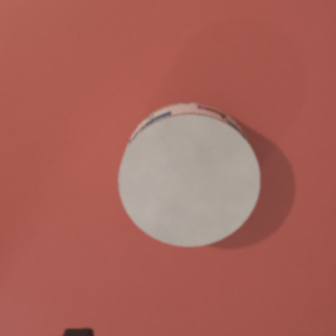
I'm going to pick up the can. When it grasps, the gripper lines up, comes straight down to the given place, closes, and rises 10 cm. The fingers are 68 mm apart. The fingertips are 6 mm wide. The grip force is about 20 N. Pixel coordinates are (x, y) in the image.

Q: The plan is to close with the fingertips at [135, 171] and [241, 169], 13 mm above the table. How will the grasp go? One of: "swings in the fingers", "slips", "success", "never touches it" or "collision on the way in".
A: collision on the way in
